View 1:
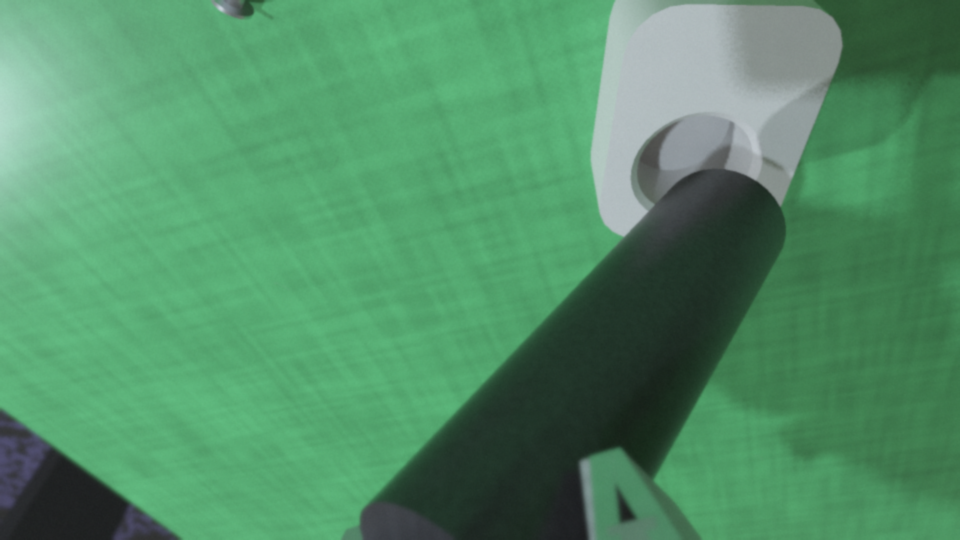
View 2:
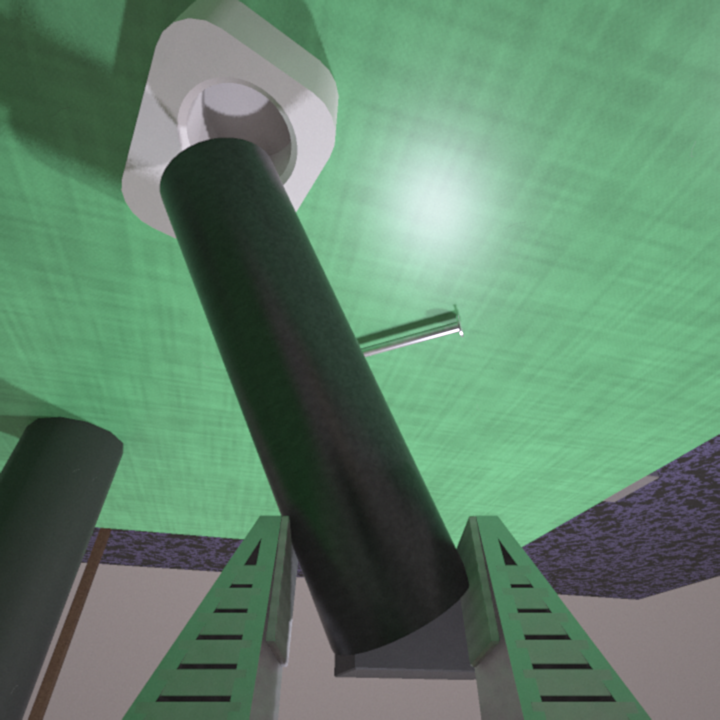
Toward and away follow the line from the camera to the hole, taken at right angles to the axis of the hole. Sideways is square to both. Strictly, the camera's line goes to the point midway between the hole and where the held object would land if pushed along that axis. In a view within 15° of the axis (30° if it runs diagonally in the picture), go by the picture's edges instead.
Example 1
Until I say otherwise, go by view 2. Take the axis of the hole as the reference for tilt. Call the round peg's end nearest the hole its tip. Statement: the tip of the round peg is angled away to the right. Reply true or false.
false
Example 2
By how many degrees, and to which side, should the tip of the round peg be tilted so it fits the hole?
33° to the right
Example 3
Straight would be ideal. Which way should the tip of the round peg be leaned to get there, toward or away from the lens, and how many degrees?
Away from the lens, 6°
